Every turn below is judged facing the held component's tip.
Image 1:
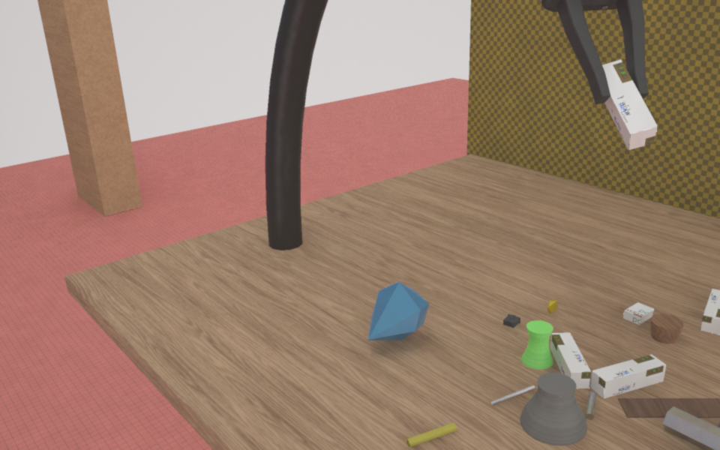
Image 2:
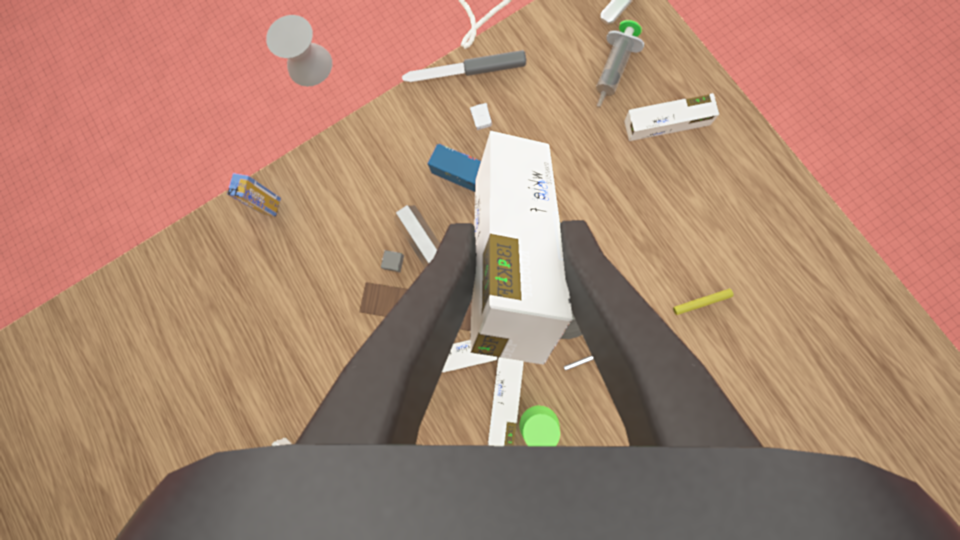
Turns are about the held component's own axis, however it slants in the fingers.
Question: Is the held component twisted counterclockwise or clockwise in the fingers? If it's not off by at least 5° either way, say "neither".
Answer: counterclockwise
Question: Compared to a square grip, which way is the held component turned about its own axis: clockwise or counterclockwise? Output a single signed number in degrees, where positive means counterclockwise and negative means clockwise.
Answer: +18
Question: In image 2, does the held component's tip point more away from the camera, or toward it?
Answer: away
